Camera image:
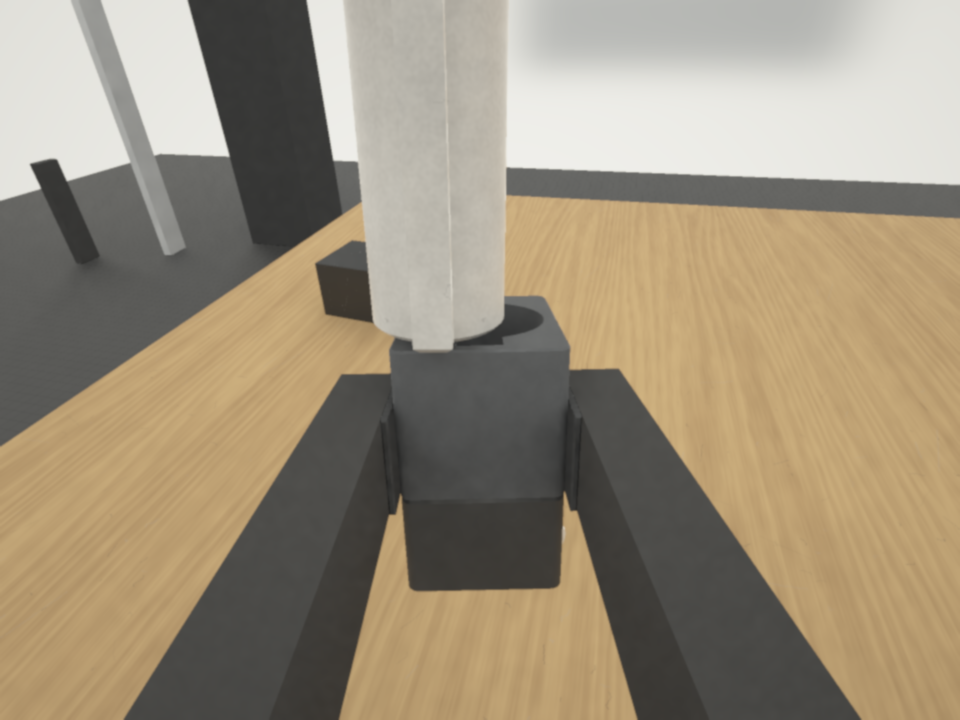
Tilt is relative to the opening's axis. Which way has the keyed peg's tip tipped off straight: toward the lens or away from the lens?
Away from the lens, by 5°.
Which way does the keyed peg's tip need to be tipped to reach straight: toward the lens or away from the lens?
Toward the lens, by 5°.
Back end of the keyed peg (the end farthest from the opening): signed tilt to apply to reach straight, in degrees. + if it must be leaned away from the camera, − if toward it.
5°
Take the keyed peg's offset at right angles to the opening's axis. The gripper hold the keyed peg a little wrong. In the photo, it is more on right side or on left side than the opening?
Left side
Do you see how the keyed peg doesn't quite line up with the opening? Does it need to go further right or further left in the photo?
It needs to go further right.
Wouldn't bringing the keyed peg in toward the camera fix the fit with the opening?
No
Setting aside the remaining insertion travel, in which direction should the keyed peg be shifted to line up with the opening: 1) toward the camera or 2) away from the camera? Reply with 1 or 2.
2
